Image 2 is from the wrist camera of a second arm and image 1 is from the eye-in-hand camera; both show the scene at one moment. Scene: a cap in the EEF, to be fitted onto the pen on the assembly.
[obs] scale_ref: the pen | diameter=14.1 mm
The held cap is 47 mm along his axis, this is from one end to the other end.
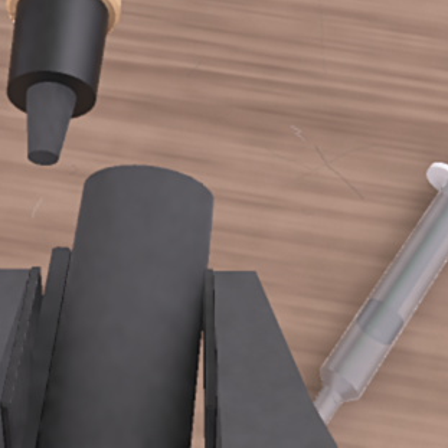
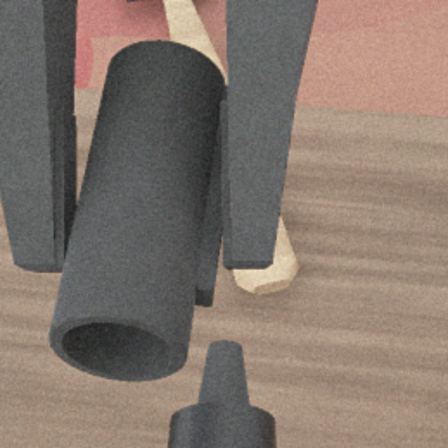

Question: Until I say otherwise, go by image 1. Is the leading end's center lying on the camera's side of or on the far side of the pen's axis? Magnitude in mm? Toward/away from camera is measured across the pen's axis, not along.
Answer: far side, 4 mm

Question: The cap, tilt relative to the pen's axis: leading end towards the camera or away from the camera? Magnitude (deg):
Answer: towards, 4°

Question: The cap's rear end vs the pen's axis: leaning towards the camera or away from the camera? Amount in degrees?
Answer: away, 4°

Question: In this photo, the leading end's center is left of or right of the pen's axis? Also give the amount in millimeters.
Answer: right, 15 mm

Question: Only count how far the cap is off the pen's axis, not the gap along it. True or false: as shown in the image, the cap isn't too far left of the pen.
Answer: True

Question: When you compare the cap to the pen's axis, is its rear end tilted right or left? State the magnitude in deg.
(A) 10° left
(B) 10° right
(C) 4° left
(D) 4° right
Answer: C
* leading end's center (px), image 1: [149, 192]
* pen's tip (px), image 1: [43, 158]
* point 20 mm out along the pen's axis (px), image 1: [23, 301]
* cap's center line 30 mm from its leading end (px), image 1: [117, 422]
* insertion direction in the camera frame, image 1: [0.03, -0.79, 0.61]
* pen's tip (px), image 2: [225, 347]
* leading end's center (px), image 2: [117, 350]
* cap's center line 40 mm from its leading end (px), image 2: [160, 116]
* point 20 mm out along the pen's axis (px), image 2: [229, 212]
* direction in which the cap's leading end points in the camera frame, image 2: [-0.08, 0.84, -0.53]
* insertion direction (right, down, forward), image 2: [0.00, 0.88, -0.48]
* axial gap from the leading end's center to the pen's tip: 2 mm
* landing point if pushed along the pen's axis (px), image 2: [116, 364]
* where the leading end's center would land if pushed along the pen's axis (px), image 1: [149, 179]
